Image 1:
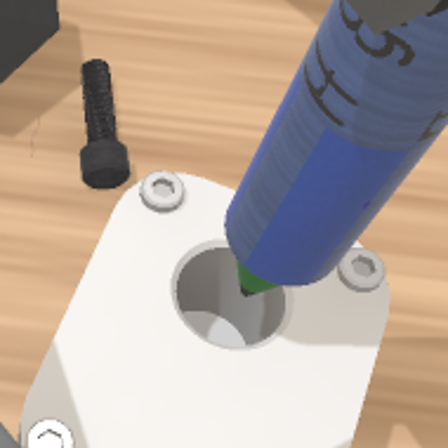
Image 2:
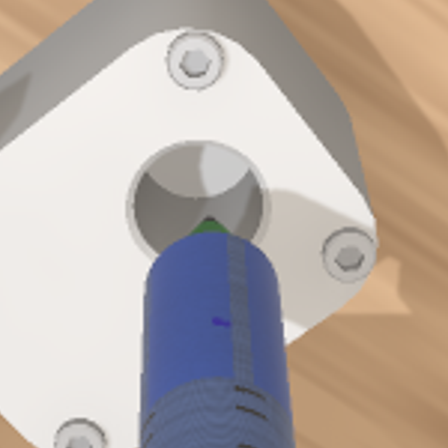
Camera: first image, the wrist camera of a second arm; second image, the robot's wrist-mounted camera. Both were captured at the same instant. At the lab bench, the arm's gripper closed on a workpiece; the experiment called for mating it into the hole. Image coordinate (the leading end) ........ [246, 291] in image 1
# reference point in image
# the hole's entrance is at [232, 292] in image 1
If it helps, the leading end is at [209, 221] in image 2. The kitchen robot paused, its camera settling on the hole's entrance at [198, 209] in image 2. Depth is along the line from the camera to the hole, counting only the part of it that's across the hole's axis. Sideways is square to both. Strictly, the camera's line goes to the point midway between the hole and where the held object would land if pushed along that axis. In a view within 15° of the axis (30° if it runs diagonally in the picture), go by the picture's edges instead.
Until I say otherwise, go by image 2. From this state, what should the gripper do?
Tilt the workpiece's back end 2° to the near side, pivoting on its leading end. Move the workpiece 1 mm left and 1 mm to the near side. Then push it straight in.
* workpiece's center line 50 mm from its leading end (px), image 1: [372, 92]
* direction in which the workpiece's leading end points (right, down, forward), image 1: [-0.04, 0.48, 0.88]
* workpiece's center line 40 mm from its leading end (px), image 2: [214, 387]
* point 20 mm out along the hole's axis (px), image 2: [199, 278]
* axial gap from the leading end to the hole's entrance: 1 mm
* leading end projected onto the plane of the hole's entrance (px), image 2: [209, 217]
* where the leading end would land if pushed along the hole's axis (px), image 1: [244, 295]
